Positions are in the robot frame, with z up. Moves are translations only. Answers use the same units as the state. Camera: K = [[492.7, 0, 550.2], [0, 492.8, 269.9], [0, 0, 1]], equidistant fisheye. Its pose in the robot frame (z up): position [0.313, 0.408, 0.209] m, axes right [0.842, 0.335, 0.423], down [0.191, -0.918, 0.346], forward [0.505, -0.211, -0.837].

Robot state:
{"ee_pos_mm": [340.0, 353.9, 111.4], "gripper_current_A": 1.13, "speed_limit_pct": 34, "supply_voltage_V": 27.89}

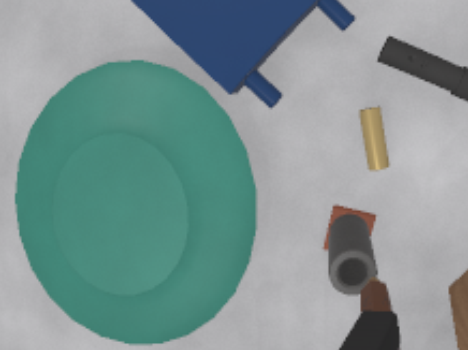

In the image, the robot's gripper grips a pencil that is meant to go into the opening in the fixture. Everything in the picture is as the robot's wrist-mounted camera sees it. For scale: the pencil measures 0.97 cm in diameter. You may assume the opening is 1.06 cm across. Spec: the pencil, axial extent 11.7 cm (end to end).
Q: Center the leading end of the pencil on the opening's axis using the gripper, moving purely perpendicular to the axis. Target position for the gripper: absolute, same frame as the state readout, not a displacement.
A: [333.7, 351.0, 111.2]

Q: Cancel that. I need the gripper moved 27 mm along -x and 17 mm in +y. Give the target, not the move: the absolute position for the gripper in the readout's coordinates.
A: [313.0, 370.9, 111.4]
